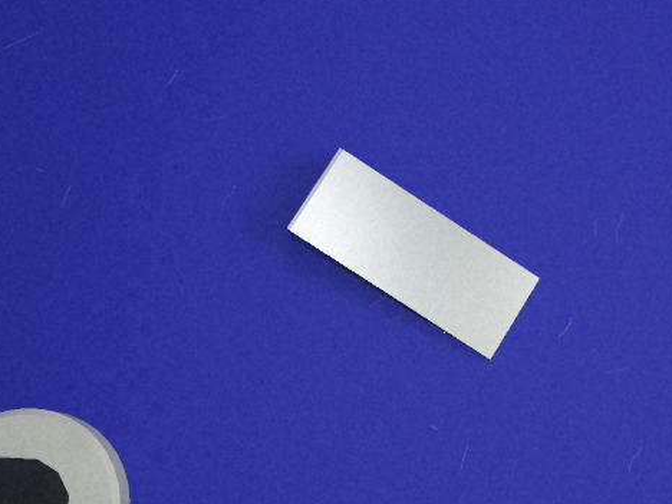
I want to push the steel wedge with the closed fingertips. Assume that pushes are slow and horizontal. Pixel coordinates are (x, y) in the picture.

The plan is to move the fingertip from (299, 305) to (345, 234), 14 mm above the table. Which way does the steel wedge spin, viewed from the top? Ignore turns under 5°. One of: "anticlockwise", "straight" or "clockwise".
clockwise
